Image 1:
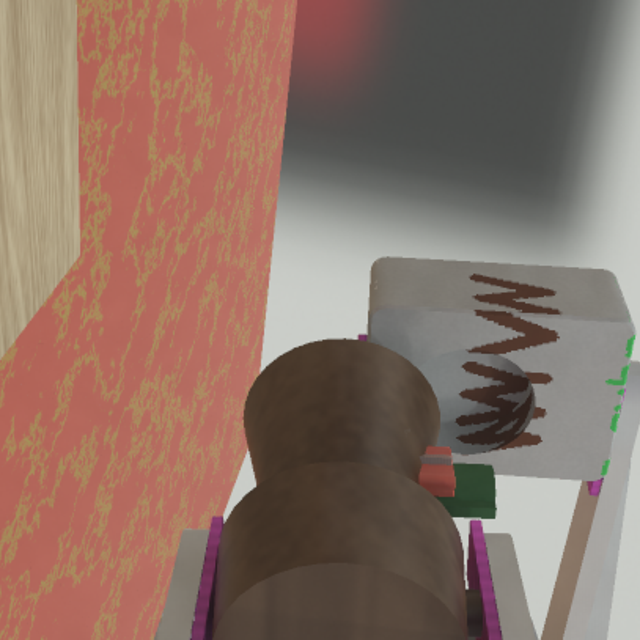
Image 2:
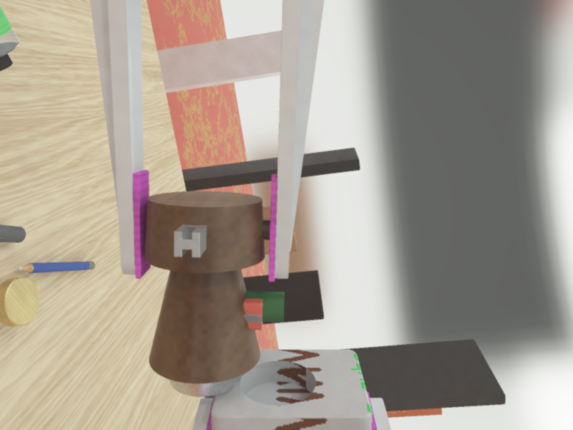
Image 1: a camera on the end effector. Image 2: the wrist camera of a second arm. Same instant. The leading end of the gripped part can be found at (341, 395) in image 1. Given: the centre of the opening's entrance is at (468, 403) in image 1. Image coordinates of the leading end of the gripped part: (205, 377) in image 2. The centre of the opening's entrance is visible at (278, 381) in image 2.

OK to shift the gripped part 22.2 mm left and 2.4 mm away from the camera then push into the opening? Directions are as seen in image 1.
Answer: No. That move goes the wrong way. Swing the gripped part's tail end 2 deg left and 3 deg away from the camera, pivoting on its leading end. Shift the gripped part 22.2 mm right and 2.4 mm away from the camera. Then slide it straight in.
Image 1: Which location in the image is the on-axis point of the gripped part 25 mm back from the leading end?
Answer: (340, 492)
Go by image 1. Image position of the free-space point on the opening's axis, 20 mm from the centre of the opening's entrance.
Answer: (476, 485)
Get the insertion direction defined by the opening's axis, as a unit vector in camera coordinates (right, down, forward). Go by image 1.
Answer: [0.07, -0.44, 0.89]
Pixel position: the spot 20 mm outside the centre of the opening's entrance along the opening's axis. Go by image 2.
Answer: (277, 321)
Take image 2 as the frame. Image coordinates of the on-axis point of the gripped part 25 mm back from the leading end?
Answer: (205, 300)
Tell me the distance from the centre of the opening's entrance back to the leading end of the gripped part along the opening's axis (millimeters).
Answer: 0.9
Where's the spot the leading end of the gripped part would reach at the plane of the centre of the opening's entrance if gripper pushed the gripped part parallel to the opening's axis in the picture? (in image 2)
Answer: (205, 380)
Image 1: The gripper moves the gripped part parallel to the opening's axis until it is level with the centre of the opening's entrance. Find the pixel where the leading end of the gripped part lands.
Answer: (342, 392)
